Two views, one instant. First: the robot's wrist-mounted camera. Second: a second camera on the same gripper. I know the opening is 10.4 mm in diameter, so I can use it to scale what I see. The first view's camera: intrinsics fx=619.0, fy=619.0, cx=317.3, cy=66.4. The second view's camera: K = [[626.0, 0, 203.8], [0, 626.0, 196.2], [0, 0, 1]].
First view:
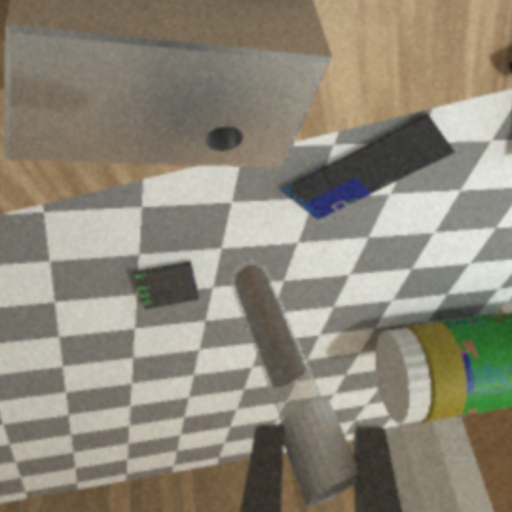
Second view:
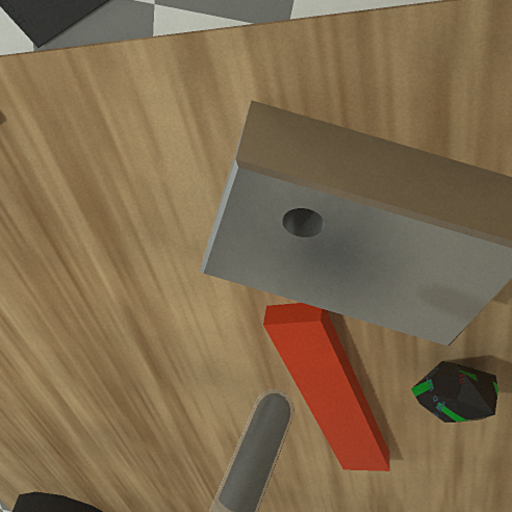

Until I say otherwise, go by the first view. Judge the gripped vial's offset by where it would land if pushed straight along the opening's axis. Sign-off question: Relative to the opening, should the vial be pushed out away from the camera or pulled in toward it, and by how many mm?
Out away from the camera, 9 mm
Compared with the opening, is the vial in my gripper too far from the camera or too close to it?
It's too close to the camera.
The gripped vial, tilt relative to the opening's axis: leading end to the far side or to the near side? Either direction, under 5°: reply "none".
none
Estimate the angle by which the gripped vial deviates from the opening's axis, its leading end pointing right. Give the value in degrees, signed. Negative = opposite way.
-13
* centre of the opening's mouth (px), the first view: (224, 139)
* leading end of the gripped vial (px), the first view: (244, 265)
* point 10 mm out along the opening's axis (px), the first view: (228, 168)
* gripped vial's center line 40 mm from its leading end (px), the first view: (322, 459)
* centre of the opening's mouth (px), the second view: (303, 223)
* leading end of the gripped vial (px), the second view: (281, 393)
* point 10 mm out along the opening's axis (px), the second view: (299, 252)
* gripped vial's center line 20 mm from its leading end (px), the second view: (245, 481)
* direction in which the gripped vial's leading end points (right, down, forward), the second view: [0.42, -0.64, 0.65]
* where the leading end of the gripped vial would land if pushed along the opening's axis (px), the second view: (300, 245)
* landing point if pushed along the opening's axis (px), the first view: (223, 118)
